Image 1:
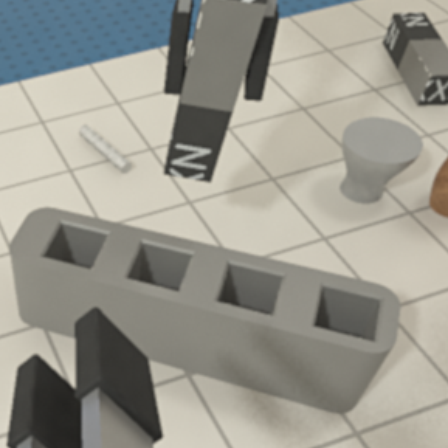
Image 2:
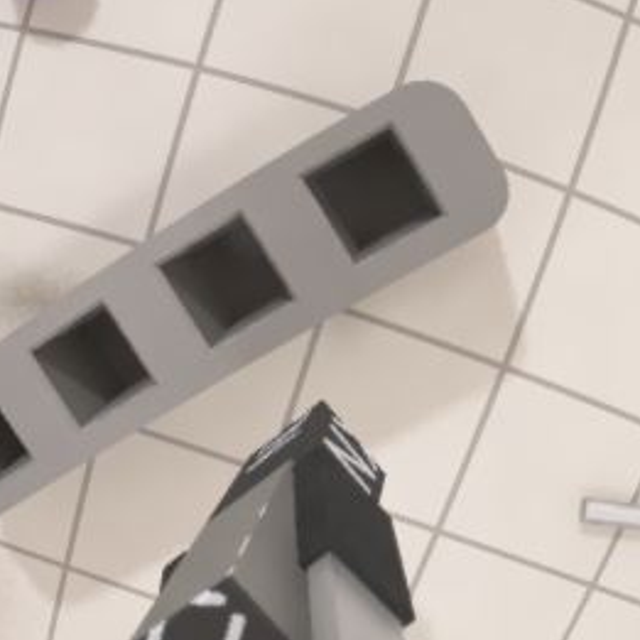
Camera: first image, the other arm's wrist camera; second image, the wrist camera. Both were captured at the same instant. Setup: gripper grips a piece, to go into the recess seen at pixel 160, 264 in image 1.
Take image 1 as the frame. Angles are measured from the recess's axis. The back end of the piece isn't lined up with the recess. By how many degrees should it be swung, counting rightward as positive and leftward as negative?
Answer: -5.6°

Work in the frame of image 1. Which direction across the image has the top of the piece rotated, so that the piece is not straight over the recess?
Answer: Right

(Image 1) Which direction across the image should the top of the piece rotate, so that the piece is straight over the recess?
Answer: Left

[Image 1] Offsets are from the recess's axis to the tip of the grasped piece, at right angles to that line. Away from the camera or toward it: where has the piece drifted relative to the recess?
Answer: Away from it

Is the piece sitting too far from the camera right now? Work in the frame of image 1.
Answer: Yes

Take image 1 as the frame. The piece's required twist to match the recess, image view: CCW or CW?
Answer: CW

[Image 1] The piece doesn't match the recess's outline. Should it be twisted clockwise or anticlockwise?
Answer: clockwise

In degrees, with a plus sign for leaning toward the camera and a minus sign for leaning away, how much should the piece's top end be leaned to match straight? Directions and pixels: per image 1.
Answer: -1.5°

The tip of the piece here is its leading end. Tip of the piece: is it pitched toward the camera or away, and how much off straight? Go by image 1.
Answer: Away, 1.5°

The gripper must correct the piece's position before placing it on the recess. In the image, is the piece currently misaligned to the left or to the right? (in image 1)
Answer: To the right
